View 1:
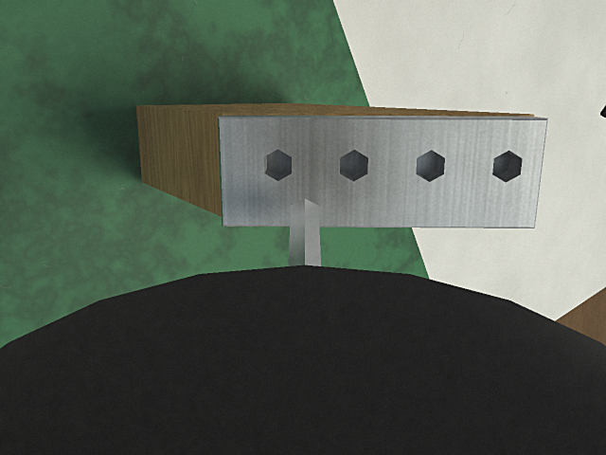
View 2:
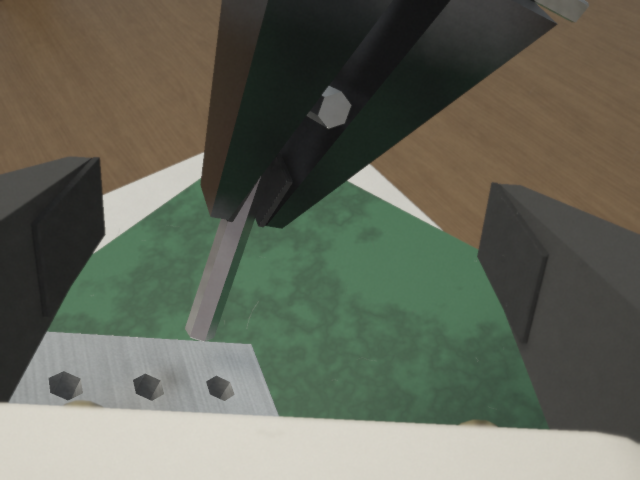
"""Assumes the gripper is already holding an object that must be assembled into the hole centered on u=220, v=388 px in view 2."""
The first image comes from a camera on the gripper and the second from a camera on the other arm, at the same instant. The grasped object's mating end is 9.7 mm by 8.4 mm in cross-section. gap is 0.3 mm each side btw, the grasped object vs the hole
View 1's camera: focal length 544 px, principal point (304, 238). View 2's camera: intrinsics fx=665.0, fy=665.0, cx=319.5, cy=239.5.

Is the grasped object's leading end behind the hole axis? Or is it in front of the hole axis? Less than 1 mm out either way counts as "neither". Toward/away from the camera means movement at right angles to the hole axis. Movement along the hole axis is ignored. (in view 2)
Behind

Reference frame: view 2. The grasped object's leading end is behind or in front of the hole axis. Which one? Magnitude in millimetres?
4.5 mm behind

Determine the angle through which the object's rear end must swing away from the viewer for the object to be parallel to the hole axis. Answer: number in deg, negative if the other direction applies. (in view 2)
-12.5

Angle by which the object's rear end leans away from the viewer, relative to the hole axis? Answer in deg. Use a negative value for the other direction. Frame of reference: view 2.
12.5

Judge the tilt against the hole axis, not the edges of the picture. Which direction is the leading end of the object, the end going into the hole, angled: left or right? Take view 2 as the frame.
right

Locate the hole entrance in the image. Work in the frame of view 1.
(277, 165)

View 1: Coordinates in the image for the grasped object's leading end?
(304, 211)

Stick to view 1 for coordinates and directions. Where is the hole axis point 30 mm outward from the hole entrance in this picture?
(270, 180)

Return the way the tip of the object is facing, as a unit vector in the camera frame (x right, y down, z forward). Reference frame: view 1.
[0.00, -0.53, 0.85]

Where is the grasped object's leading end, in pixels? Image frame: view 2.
(198, 334)

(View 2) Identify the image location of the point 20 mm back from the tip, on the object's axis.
(217, 279)

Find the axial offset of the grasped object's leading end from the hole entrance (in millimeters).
10.6

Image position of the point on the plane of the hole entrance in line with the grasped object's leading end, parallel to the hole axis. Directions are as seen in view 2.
(186, 356)

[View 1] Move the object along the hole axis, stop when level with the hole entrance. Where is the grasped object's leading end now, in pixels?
(305, 204)
